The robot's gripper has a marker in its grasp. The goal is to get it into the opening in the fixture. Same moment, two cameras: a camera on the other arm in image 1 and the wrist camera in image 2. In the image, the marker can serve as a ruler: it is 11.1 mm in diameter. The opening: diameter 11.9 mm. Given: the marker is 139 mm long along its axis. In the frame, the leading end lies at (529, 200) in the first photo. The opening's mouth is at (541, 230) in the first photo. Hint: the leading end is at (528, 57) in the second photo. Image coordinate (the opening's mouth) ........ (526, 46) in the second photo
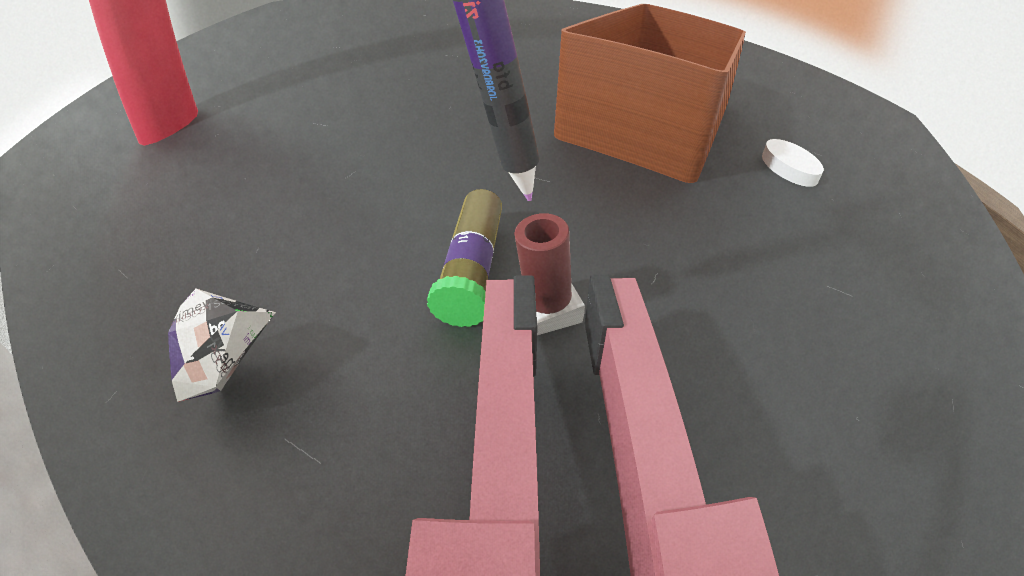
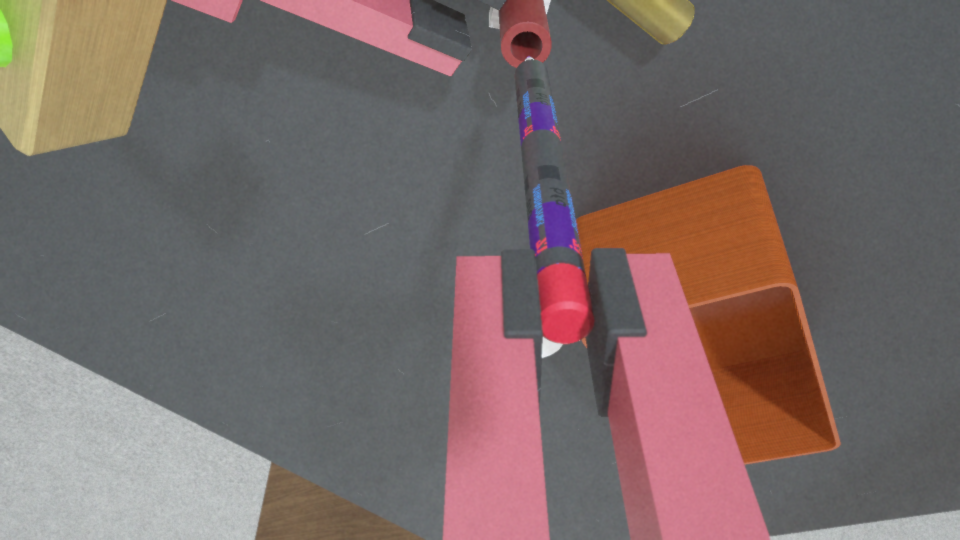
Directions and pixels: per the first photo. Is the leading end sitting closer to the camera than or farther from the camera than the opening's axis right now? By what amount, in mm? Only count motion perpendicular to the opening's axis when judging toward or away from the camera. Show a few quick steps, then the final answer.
The first photo: leading end at (529, 200), opening at (541, 230)
The second photo: leading end at (528, 57), opening at (526, 46)
Let g be the gap along the axis, d the offset away from the first photo's camera, and s the offset to the right in the first photo
s ≈ -2.7 mm
In the first photo it looks 9.9 mm out along the axis: 0.73 g + 0.68 d + 0.01 s = 9.9
In the second photo it looks 0.4 mm across the axis (right is positive): 0.77 d - 0.63 s = 0.4
Solving: g = 15.2 mm, d = -1.7 mm
Answer: closer, 1.7 mm
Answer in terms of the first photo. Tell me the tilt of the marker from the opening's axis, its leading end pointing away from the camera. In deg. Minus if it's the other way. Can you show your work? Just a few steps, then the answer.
If it were straight, the marker would be seen about 51° from end-on
It's seen about 48° from end-on
Its tail end leans 51 - 48 = 3° closer to the camera, so its leading end points farther from the camera
Answer: 3
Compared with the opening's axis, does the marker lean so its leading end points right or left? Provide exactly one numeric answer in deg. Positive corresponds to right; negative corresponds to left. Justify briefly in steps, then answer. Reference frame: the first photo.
Leading end at (529, 200)
50 mm back along its center line: (492, 52)
If it were straight, that would be at (508, 46)
The difference has a component of 15.8 px left
At about 4.14 px/mm, that's 15.8 / 4.14 = 3.8 mm
Its tail end leans asin(3.8 / 50) = 4° that way, so its leading end points right
Answer: 4
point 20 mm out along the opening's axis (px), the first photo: (536, 183)
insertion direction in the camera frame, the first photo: [0.13, 0.63, 0.76]
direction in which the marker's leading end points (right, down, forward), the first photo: [0.20, 0.58, 0.79]
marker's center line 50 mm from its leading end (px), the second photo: (537, 122)
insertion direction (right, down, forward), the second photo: [-0.01, -0.69, 0.73]
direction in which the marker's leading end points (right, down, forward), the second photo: [0.00, -0.61, 0.79]
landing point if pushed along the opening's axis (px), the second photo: (526, 38)
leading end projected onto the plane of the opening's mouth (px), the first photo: (534, 234)
